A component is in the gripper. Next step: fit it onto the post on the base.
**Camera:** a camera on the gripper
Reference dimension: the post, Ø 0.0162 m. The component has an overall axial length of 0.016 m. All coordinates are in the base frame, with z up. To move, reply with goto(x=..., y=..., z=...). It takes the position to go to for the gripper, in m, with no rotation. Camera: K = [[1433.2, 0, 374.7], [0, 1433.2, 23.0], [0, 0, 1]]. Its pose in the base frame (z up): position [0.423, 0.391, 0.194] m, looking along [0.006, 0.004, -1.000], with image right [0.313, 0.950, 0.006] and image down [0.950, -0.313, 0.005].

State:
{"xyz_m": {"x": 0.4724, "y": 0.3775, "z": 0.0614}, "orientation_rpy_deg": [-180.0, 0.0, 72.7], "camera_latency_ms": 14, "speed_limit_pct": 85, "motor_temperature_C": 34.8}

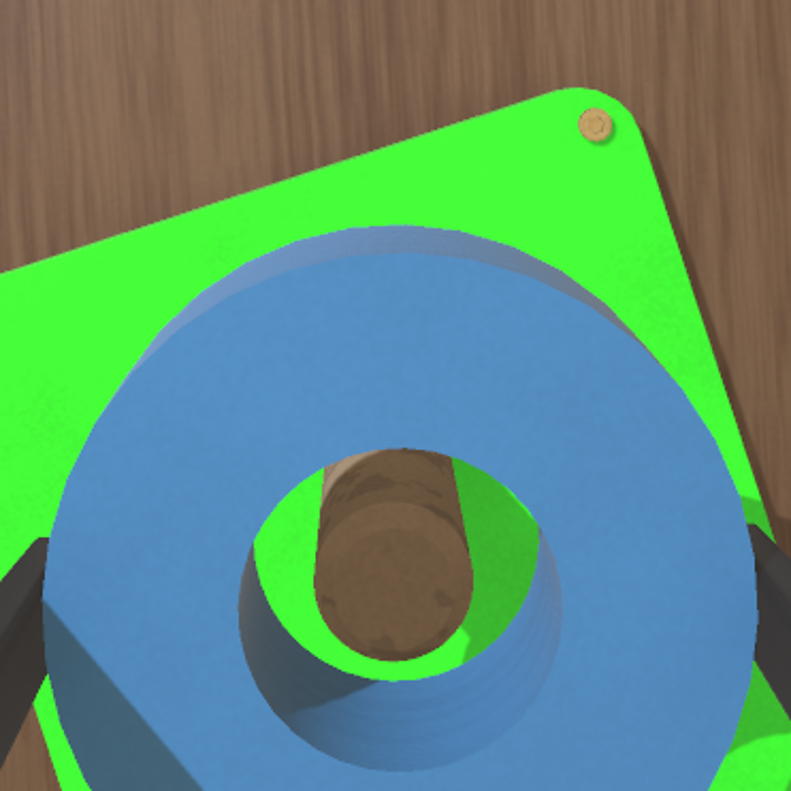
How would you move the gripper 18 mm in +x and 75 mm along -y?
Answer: goto(x=0.4904, y=0.3025, z=0.0614)
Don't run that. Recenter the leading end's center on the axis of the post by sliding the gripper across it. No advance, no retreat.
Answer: goto(x=0.4797, y=0.3750, z=0.0614)
